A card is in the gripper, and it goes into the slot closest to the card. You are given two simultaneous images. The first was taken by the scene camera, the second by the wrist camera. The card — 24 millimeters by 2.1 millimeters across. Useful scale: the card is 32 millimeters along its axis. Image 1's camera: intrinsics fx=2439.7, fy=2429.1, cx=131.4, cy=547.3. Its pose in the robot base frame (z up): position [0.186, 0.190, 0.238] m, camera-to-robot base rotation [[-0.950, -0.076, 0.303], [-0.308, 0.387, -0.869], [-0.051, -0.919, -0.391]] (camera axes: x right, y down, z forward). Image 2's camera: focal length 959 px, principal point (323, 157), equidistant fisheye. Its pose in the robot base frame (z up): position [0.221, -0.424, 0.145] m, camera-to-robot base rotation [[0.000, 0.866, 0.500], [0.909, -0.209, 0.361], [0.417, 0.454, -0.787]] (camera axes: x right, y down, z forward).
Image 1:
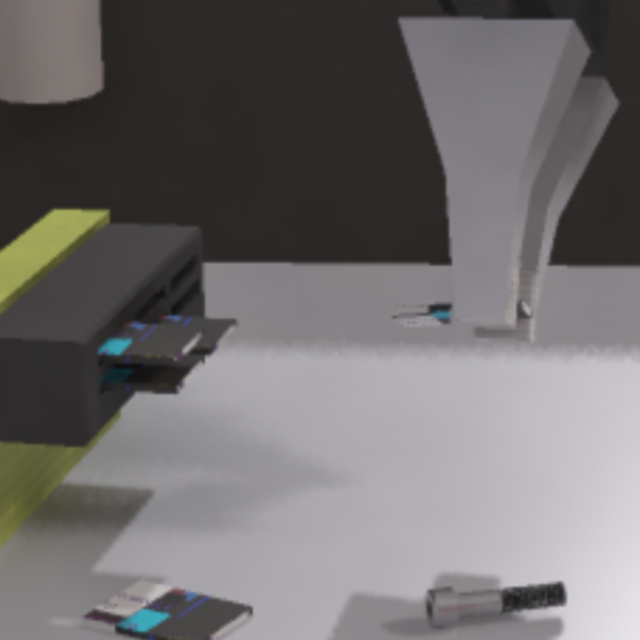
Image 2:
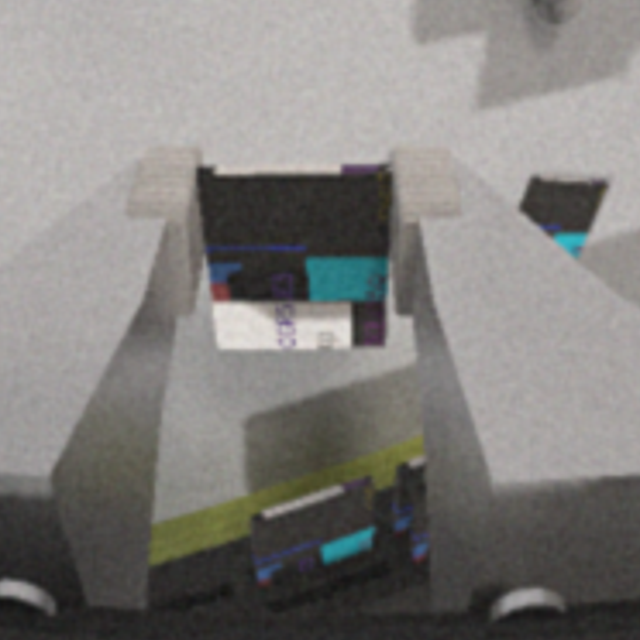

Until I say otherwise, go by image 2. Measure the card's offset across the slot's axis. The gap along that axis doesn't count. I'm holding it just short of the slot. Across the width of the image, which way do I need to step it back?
To the right.
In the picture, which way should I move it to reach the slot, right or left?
right
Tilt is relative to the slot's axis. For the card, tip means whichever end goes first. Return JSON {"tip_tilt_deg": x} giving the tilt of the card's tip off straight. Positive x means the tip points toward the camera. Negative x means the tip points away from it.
{"tip_tilt_deg": -7}
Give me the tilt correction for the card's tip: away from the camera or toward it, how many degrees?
Toward the camera, 7°
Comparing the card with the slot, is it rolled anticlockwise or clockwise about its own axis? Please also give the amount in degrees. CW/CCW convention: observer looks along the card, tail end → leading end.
clockwise, 25 degrees
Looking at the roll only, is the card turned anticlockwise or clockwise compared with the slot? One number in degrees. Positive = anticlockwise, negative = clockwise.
-25
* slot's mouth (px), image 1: (151, 306)
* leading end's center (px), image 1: (397, 317)
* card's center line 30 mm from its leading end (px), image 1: (517, 308)
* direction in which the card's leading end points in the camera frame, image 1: [-0.96, 0.04, 0.28]
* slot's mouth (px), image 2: (330, 587)
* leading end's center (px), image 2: (302, 343)
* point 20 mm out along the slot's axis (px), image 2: (330, 524)
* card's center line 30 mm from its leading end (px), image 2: (294, 181)
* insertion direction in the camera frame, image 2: [0.00, 0.87, 0.50]
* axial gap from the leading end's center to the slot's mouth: 63 mm
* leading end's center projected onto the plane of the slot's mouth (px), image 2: (307, 590)
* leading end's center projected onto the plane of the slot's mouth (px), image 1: (156, 305)
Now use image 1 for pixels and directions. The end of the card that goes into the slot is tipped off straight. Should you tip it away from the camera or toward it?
away
